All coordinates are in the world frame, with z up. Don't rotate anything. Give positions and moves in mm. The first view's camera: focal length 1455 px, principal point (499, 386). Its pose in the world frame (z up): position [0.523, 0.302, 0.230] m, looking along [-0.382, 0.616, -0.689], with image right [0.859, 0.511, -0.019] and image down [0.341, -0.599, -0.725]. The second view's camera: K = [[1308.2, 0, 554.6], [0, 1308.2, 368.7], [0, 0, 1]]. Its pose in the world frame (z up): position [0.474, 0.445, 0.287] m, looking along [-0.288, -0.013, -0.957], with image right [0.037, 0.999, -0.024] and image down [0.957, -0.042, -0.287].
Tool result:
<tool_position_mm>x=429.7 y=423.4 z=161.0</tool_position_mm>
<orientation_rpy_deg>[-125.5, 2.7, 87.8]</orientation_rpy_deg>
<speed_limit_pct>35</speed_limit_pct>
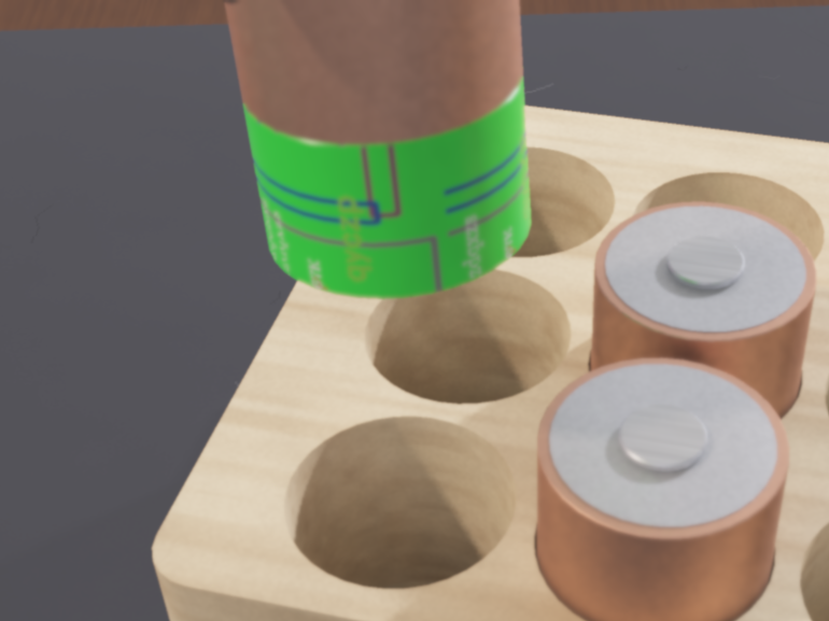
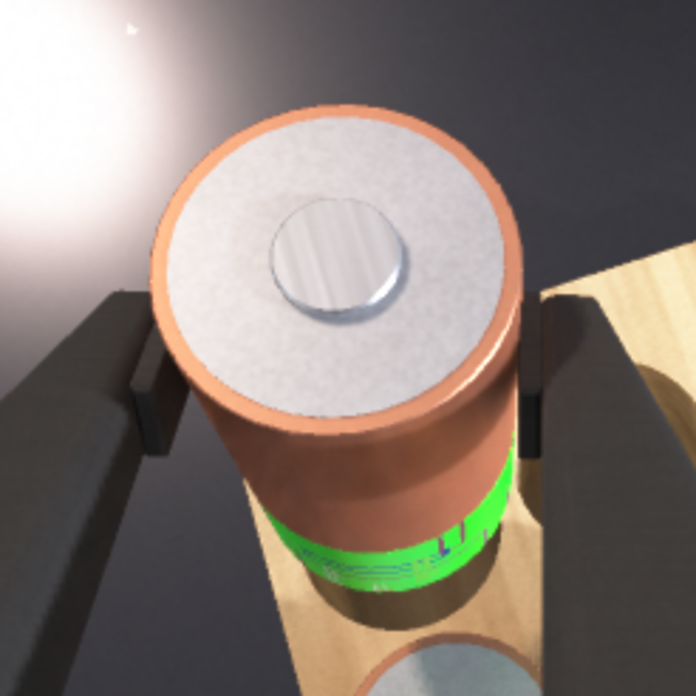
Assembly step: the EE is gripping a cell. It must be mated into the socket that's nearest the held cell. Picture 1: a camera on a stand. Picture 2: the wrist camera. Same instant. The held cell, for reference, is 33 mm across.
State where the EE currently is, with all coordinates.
x=429.7 y=423.4 z=161.0
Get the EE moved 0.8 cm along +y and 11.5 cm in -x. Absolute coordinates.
x=314.7 y=431.4 z=161.0
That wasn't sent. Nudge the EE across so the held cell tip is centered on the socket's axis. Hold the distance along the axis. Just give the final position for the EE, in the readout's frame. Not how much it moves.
x=429.3 y=418.6 z=161.0
